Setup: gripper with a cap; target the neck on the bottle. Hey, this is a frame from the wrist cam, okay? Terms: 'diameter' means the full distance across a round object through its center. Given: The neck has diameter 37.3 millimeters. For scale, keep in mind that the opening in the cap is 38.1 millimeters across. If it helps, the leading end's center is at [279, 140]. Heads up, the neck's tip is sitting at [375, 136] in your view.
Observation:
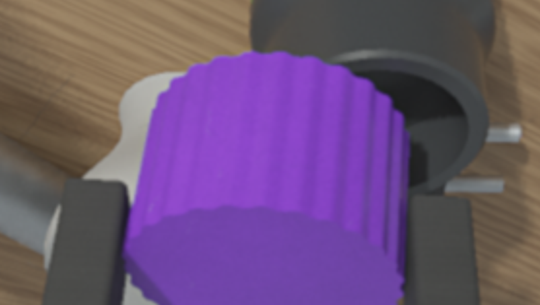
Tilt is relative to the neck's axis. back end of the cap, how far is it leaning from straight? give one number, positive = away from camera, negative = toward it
+3.7°
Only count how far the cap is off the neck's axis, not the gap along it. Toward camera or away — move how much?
1.4 mm away from the camera.
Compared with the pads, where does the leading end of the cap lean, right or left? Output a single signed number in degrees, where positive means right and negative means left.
+3.6
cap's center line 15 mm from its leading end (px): [270, 219]
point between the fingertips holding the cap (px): [269, 210]
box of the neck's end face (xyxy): [266, 57, 485, 201]
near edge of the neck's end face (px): [380, 57]
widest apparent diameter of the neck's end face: 219 px
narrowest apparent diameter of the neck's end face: 144 px
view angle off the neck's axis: 49.3°
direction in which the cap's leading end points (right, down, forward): [0.08, -0.88, 0.47]
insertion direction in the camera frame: [0.01, -0.85, 0.53]
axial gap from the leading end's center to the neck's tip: 2.1 mm
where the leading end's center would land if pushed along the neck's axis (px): [280, 131]
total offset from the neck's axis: 15.7 mm
